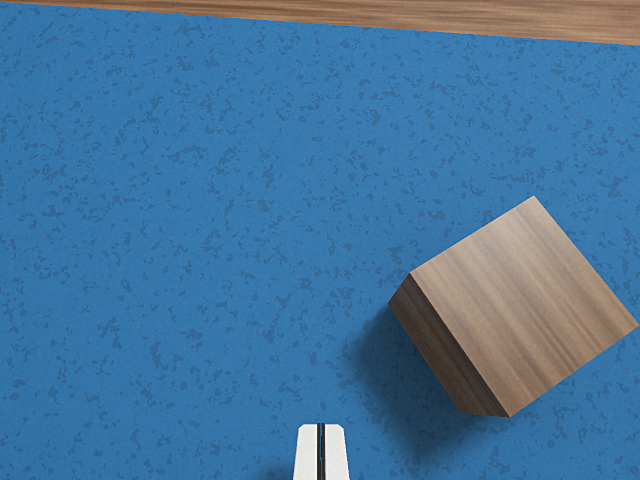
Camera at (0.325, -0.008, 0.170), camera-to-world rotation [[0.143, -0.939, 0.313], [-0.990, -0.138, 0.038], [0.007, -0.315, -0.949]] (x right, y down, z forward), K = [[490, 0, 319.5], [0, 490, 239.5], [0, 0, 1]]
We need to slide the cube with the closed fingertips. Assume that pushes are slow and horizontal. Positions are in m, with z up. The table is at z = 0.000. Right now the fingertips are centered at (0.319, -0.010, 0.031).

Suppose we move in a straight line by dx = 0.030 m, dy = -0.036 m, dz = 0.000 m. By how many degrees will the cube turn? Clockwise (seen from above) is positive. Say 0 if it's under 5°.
0

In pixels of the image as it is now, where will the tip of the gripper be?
(463, 336)

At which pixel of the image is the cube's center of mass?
(494, 312)

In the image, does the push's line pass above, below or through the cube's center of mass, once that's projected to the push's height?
Through it
